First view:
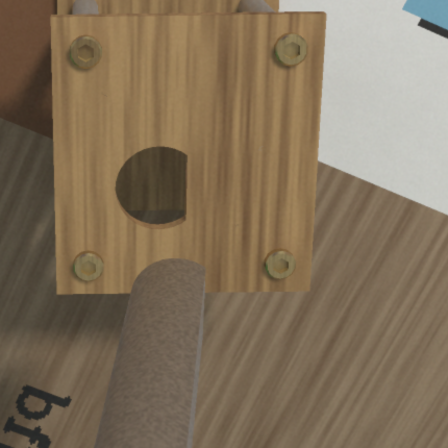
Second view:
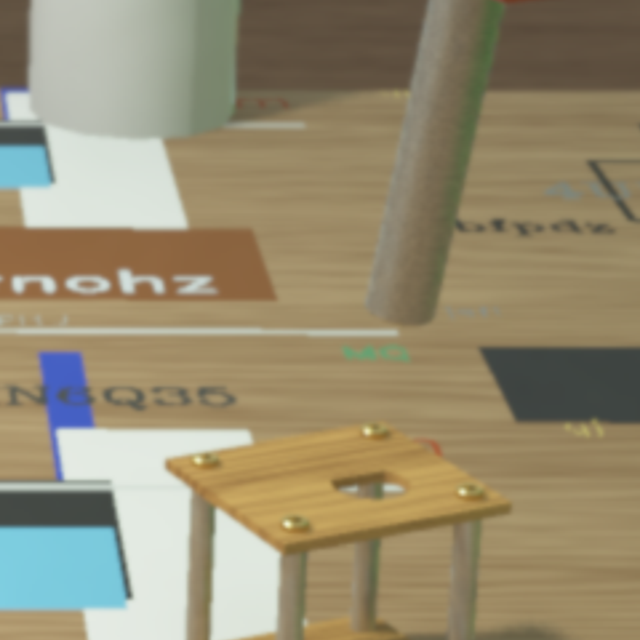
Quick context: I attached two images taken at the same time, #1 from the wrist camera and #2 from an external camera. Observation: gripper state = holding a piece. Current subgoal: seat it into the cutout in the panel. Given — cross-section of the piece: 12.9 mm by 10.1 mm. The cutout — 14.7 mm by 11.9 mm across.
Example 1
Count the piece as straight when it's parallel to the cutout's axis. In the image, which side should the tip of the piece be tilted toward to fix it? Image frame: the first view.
Left
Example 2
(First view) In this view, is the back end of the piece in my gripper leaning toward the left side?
Yes
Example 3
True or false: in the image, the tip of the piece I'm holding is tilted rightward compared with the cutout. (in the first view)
True
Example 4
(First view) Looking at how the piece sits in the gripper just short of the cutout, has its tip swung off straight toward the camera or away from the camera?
Its tip has swung 2° toward the camera.
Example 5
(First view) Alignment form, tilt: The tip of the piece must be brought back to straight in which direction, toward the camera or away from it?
The tip must be brought back 2° away from the camera.
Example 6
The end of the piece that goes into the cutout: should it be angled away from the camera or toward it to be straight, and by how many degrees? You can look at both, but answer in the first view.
Away from the camera, 2°
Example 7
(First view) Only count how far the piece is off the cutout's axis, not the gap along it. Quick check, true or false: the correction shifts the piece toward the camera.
True
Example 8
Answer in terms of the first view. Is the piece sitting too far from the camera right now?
Yes
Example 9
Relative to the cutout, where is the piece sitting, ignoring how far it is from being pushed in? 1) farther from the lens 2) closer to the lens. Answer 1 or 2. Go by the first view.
1
